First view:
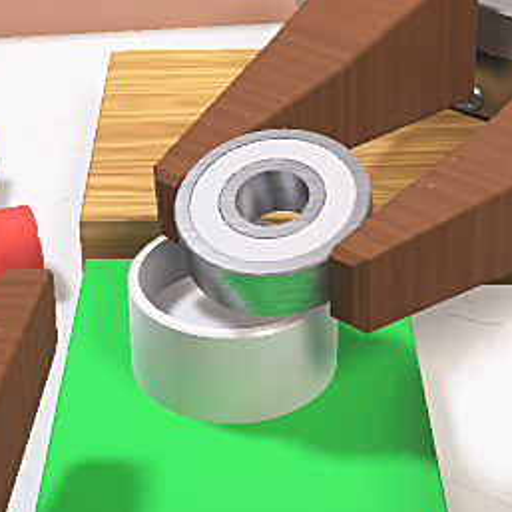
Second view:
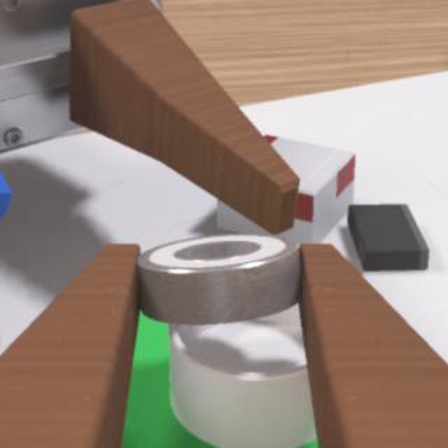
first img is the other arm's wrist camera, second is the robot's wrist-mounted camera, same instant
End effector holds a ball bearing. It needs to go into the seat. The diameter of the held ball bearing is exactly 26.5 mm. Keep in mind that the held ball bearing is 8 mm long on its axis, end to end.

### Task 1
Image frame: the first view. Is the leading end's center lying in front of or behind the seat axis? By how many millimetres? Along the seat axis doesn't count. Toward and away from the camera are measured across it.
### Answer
1.5 mm in front
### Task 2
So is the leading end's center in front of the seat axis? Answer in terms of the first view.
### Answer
yes
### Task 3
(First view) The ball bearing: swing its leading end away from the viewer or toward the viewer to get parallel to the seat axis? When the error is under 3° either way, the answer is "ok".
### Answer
toward
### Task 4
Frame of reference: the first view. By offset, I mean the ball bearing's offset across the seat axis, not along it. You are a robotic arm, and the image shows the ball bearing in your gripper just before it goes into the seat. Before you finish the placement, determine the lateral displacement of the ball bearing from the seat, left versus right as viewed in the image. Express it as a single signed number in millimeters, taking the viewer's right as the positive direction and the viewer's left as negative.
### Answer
+6.3 mm
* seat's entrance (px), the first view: [233, 272]
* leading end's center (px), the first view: [279, 238]
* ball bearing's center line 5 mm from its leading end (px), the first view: [275, 214]
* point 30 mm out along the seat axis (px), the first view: [231, 77]
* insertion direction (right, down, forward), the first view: [-0.01, 0.90, 0.43]
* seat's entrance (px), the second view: [256, 323]
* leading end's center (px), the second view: [222, 300]
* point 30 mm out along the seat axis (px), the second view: [258, 160]
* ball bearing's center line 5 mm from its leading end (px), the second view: [219, 270]
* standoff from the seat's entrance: 6.4 mm
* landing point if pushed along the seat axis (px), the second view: [222, 334]
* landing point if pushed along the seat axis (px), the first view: [279, 277]
